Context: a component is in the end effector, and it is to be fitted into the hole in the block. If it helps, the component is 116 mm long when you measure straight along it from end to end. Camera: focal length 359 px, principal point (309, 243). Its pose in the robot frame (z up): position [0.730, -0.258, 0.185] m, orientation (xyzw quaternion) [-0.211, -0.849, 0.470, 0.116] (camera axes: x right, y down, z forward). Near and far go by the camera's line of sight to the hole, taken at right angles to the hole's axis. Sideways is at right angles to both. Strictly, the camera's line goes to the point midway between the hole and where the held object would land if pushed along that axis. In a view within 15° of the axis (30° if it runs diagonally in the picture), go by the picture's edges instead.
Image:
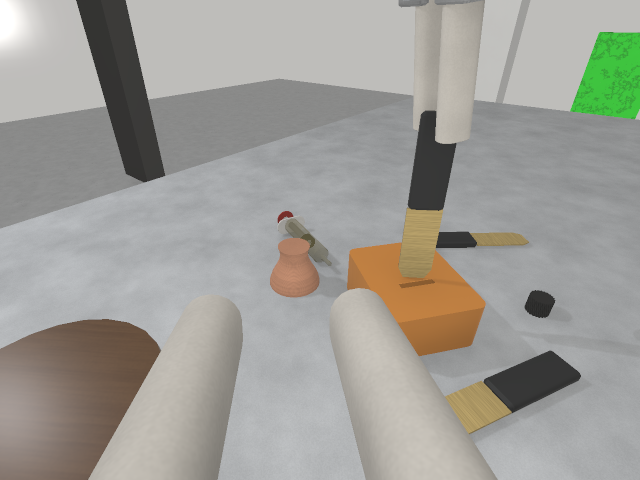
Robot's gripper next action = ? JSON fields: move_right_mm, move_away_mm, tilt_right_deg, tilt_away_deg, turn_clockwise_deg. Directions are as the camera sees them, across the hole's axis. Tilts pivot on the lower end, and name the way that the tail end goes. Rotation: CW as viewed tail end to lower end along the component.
{"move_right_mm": 3.7, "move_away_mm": -5.6, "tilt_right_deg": 1, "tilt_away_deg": -2, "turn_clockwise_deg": -19}

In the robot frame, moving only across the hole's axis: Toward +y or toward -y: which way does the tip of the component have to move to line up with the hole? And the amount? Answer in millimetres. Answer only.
6 mm +y

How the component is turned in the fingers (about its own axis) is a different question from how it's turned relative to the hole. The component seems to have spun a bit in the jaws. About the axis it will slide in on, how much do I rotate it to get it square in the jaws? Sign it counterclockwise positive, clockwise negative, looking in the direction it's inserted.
19°

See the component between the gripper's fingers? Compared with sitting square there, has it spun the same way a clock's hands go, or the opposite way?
It has spun the same way as a clock's hands, by 19°.

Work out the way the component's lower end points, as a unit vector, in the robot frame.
[0.02, 0.04, -1.00]

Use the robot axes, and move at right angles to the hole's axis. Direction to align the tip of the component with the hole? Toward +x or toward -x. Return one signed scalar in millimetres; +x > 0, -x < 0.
+2

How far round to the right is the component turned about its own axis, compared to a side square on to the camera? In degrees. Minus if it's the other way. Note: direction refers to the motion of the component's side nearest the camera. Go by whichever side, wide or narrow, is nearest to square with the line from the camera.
+13

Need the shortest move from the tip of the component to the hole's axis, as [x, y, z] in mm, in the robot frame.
[1.7, 6.5, 0.0]

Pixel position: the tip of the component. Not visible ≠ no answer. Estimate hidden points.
(413, 277)

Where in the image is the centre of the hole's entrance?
(417, 283)

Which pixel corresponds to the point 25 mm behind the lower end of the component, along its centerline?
(418, 247)

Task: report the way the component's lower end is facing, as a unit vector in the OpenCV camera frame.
[0.00, 0.87, 0.49]

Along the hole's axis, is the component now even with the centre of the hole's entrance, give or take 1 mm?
yes

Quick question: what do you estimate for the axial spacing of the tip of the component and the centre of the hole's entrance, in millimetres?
0

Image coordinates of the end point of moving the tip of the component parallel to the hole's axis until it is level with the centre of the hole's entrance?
(412, 277)

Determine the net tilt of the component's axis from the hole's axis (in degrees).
2
